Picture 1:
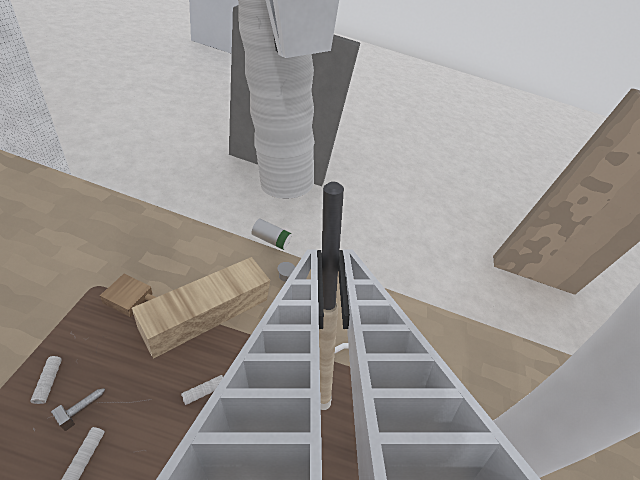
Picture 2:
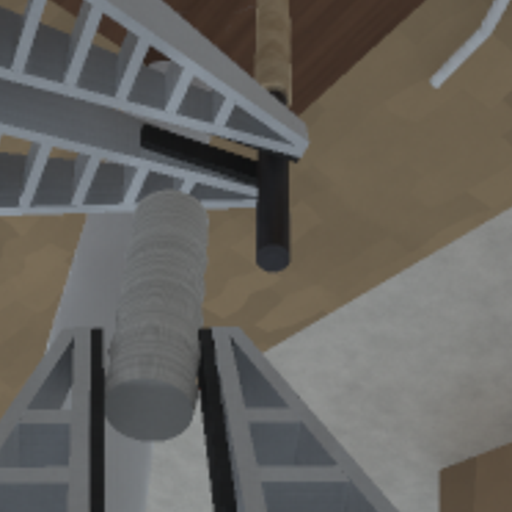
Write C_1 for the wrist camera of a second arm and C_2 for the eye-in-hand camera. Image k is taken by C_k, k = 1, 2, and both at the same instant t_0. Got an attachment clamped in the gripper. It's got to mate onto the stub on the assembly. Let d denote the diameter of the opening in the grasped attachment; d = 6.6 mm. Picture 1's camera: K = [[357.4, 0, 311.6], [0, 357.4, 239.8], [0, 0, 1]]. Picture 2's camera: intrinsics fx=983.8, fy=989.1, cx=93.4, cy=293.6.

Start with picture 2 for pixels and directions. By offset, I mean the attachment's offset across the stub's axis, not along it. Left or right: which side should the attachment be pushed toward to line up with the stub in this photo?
right

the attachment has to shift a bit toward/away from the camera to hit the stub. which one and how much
away, 19 mm

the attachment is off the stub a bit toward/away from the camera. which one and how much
toward, 19 mm
